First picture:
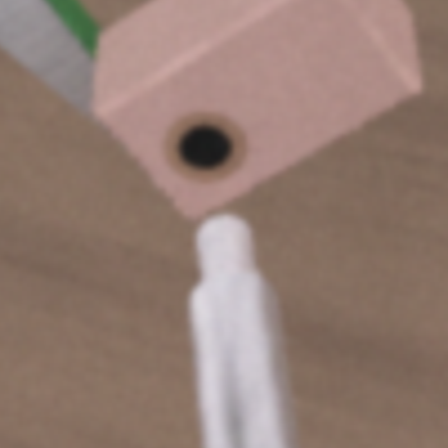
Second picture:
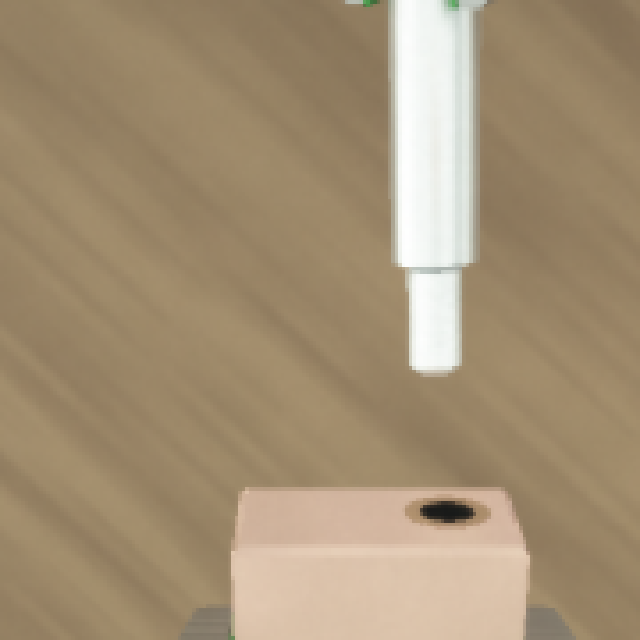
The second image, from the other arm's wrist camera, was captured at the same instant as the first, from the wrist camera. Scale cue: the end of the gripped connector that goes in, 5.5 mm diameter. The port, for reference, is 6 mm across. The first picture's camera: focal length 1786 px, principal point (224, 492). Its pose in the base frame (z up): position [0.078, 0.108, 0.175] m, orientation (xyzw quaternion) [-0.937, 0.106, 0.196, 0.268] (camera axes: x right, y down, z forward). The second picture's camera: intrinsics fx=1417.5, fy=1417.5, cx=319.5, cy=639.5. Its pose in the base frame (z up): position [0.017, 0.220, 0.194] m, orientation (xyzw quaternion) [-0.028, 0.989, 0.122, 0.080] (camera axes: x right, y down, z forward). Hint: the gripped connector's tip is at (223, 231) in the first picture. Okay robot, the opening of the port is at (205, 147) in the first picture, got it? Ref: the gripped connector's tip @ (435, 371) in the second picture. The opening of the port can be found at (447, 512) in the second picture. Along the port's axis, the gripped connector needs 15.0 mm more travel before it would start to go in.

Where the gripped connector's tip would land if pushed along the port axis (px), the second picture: (430, 508)
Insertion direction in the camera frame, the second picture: [0.00, 0.90, 0.44]
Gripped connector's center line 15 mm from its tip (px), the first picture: (236, 333)
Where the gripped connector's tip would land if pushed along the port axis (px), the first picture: (223, 146)
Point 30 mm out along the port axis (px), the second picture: (459, 223)
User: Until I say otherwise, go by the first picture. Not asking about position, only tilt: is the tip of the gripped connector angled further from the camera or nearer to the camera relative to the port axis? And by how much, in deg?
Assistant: 3 degrees nearer
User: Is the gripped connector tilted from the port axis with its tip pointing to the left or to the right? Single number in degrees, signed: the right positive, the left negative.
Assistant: -5
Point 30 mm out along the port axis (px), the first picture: (203, 329)
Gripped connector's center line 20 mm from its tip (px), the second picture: (434, 166)
